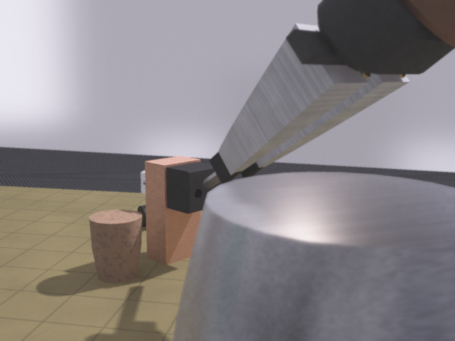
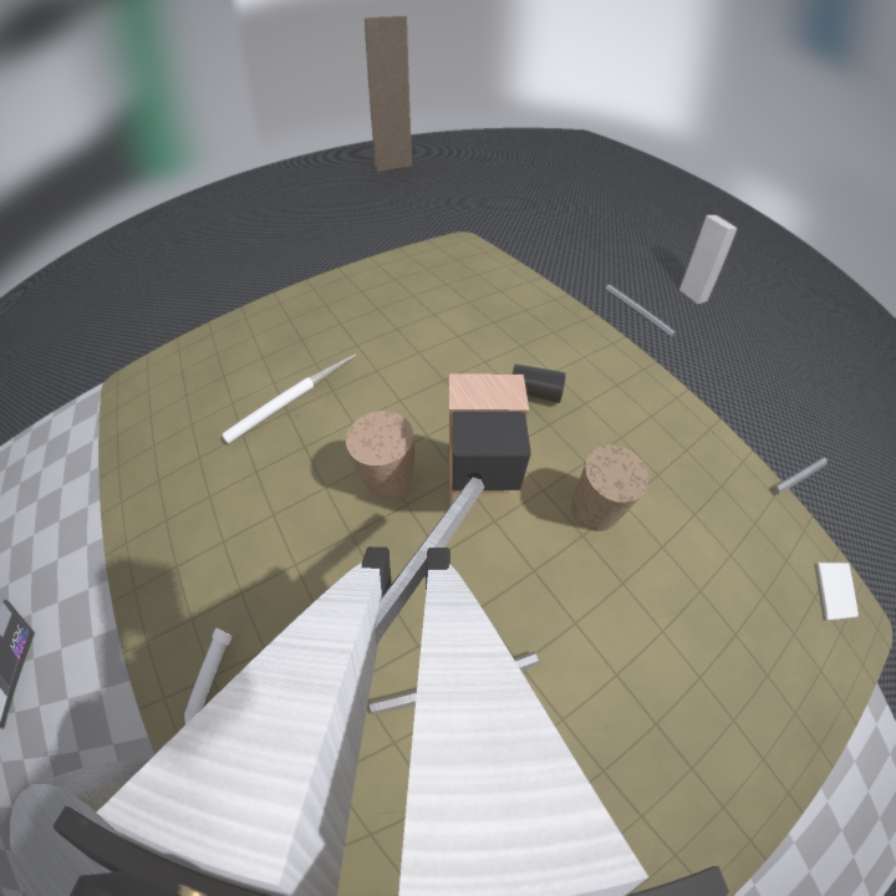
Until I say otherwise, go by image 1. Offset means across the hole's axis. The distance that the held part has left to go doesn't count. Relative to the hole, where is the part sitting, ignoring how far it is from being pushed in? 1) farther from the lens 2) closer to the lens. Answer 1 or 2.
2
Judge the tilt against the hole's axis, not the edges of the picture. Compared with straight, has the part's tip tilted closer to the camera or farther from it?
Farther from the camera.
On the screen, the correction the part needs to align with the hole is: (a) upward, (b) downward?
(b) downward
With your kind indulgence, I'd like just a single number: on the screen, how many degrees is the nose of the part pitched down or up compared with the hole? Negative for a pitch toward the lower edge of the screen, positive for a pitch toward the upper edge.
-14.5°
